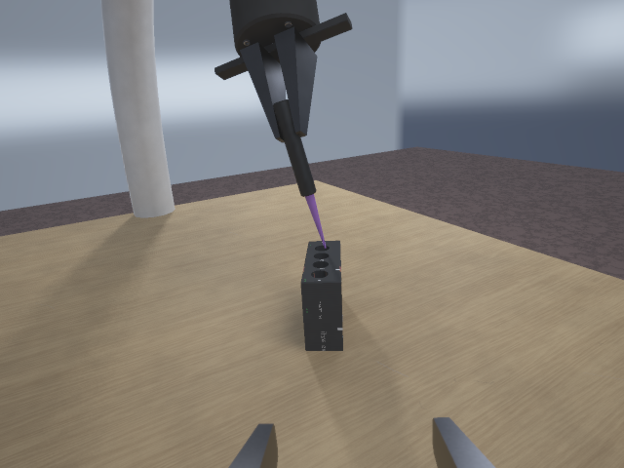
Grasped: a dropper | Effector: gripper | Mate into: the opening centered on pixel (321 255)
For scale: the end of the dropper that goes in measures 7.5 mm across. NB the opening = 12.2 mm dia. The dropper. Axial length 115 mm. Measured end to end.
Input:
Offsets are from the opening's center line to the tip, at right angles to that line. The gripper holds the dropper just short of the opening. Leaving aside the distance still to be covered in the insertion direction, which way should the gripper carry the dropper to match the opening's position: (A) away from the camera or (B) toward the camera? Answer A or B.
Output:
B

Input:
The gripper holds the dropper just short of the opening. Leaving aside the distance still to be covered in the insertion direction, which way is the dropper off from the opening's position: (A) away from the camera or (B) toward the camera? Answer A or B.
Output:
A

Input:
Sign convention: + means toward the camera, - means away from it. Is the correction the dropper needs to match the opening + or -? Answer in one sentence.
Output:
The correction is +.

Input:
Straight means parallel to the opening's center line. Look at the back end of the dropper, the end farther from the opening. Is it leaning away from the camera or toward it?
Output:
Away

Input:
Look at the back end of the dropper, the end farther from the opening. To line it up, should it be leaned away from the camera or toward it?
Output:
Toward it

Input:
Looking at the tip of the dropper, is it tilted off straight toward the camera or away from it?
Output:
Toward

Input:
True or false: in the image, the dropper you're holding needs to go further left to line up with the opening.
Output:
True

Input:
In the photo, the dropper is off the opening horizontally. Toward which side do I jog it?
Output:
The left side

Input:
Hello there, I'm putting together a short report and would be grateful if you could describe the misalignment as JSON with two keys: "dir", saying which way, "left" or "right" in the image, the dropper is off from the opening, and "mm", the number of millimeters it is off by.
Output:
{"dir": "right", "mm": 3.4}

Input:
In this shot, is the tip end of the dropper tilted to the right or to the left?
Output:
It's tilted to the right.

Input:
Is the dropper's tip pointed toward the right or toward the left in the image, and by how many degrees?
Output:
Toward the right, 13.6°
